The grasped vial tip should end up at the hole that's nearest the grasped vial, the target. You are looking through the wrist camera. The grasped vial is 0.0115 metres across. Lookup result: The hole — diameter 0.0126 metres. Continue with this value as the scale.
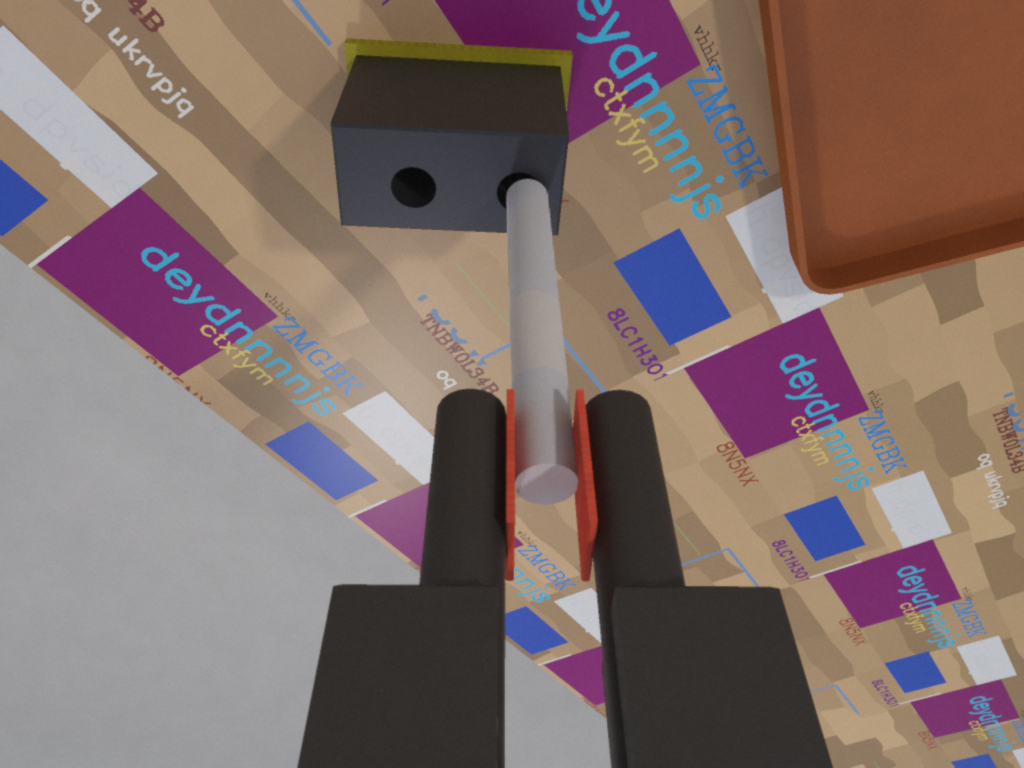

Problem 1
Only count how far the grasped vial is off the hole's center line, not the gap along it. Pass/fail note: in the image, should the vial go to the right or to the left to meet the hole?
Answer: To the left

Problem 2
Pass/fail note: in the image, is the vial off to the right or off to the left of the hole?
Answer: Off to the right

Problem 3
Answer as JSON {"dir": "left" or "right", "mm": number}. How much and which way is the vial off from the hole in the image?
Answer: {"dir": "right", "mm": 2}
